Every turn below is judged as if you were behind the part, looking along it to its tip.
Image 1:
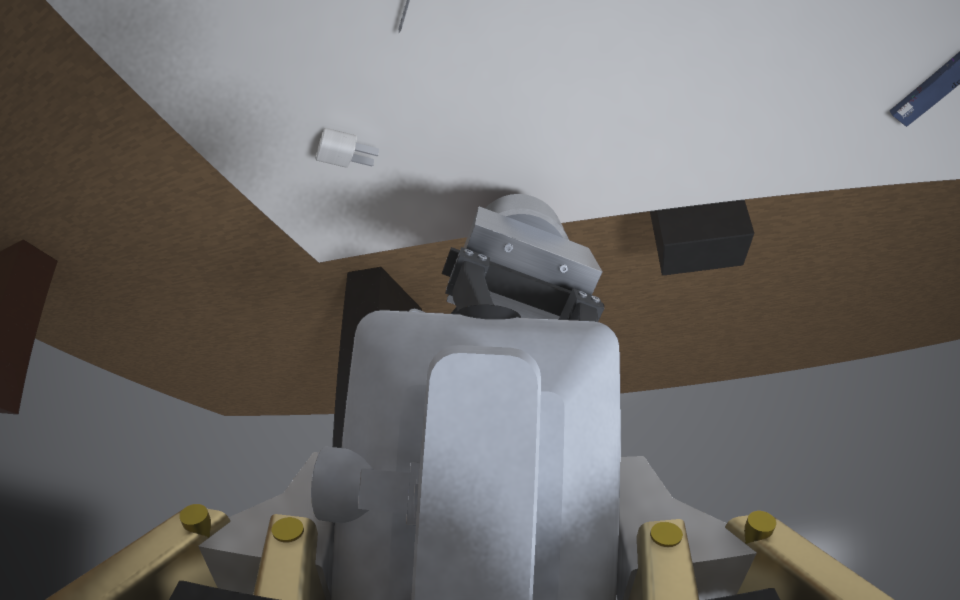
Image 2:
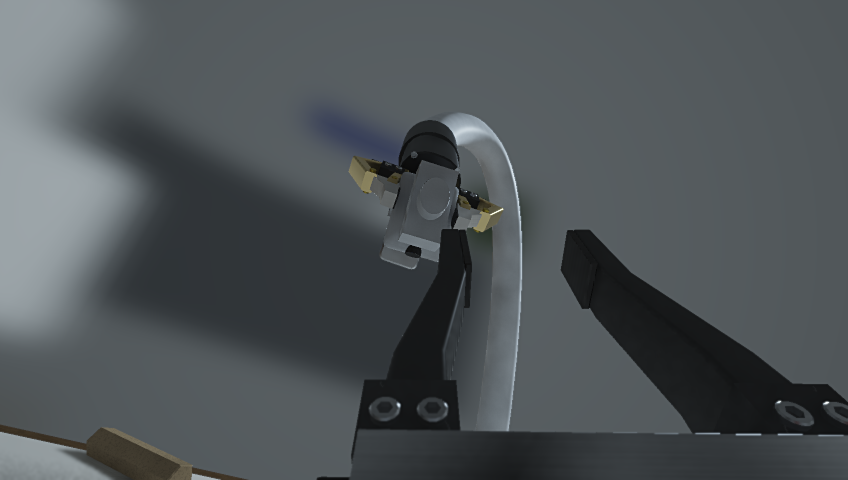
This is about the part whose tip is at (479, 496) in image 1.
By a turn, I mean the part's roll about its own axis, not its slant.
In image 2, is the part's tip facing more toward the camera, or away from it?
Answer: toward
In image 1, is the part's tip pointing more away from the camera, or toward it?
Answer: away
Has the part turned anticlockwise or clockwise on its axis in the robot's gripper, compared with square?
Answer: clockwise
